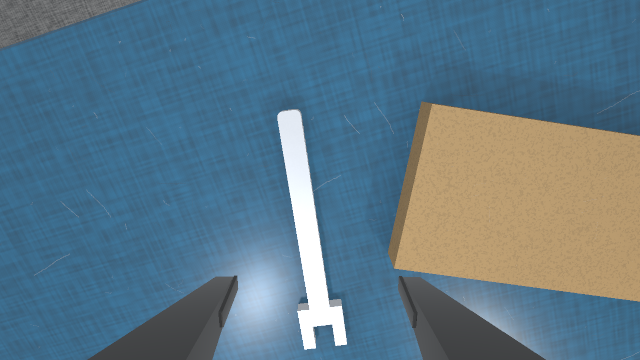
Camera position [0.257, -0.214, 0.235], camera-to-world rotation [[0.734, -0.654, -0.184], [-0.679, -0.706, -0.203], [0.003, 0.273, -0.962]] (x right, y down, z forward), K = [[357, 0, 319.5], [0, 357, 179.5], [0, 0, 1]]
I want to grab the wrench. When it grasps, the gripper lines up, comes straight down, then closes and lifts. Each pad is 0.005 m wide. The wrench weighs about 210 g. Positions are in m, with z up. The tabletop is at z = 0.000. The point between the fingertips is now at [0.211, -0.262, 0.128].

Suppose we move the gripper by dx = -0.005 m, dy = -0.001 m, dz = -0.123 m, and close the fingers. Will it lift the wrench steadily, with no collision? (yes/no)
yes

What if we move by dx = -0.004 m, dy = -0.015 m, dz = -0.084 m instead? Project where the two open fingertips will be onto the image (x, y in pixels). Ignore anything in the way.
[284, 222] and [378, 222]

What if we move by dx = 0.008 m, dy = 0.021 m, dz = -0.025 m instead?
[225, 200] and [365, 200]

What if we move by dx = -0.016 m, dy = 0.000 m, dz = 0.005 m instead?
[201, 318] and [363, 319]

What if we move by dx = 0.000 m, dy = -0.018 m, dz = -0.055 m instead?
[289, 244] and [397, 245]

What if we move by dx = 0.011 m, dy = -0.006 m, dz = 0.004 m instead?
[270, 281] and [437, 281]

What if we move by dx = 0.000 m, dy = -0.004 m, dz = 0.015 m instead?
[235, 317] and [416, 318]

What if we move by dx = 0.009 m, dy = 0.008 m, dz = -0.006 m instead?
[243, 242] and [400, 242]

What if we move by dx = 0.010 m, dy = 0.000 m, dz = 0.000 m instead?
[259, 263] and [422, 263]
